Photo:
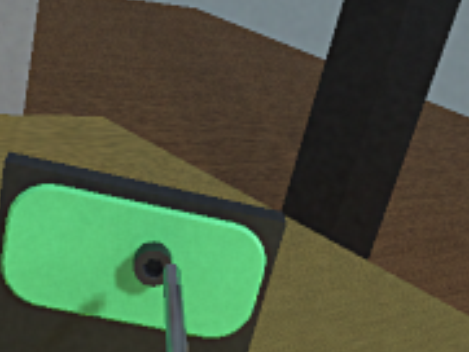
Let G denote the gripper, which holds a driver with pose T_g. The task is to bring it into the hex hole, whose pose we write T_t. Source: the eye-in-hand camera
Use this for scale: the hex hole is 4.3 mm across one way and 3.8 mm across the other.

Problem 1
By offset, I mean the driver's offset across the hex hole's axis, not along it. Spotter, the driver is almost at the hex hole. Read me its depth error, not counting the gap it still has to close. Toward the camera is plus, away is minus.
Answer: +5 mm
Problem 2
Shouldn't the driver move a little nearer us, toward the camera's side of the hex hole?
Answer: No
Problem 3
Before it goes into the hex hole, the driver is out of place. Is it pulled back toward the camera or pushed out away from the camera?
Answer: Pulled back
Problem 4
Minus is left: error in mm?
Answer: 4 mm
